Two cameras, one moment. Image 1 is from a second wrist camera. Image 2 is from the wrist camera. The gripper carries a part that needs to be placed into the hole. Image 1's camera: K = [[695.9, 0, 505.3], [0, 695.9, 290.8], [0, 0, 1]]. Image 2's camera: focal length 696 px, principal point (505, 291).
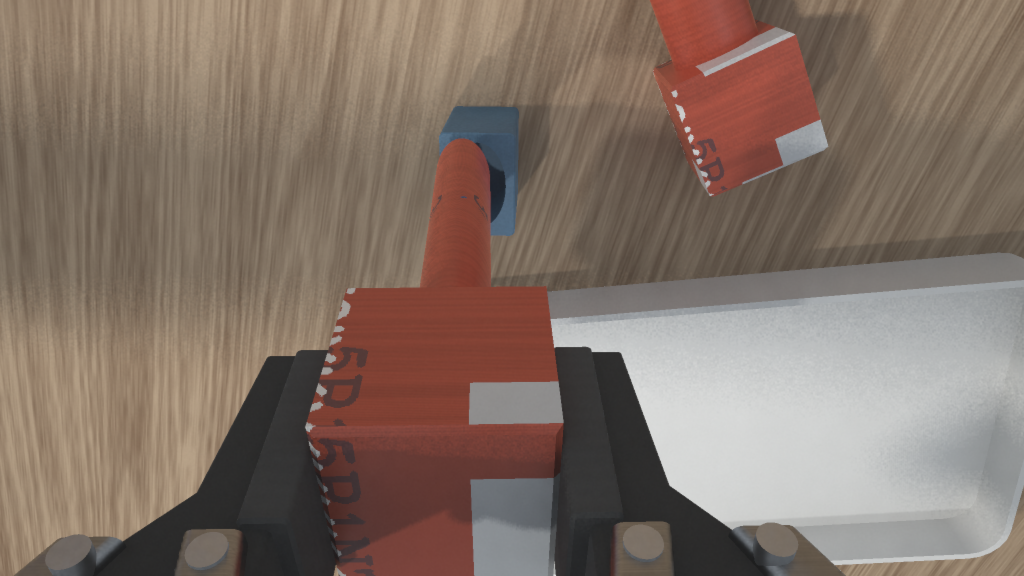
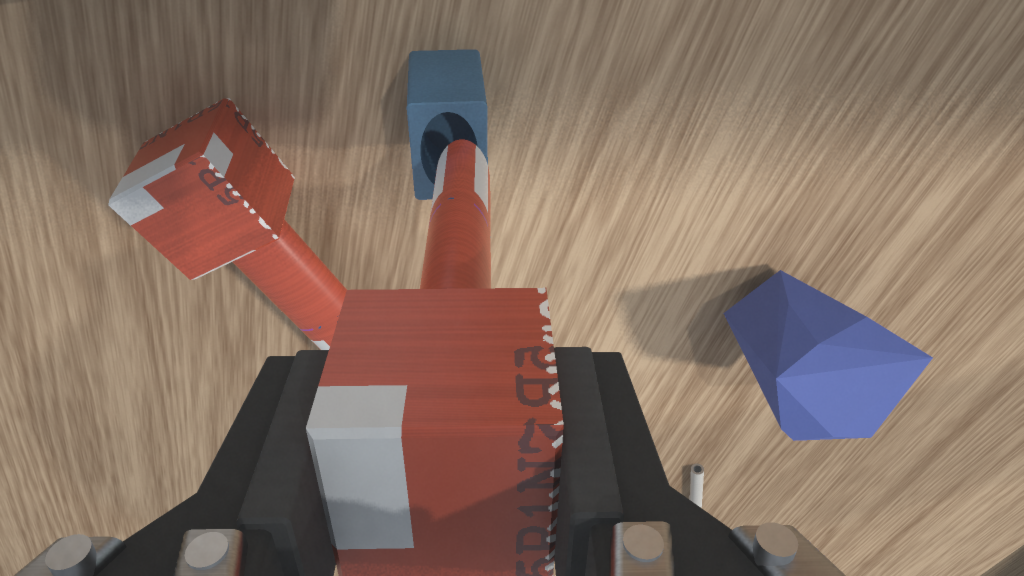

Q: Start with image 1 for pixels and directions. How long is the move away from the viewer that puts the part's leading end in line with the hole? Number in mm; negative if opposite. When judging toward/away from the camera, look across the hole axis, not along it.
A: 3.2

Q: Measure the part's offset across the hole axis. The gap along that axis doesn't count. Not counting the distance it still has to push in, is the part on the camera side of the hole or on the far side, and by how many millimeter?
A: On the camera side, 3.2 mm.

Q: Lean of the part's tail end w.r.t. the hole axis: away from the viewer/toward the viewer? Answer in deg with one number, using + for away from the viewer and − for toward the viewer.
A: 6

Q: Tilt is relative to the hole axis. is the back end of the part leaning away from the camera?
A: yes
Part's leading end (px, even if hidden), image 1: (463, 178)
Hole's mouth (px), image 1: (477, 186)
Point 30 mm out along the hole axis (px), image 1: (468, 224)
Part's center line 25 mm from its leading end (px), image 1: (460, 223)
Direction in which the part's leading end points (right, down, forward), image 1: [-0.02, -0.56, 0.83]
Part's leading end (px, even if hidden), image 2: (463, 179)
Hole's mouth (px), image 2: (449, 153)
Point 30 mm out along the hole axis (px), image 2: (452, 216)
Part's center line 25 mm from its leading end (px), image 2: (460, 224)
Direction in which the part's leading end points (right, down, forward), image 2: [-0.02, -0.56, 0.83]
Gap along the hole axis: 6.9 mm
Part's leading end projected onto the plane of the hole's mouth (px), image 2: (462, 166)
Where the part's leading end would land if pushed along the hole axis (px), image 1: (465, 171)
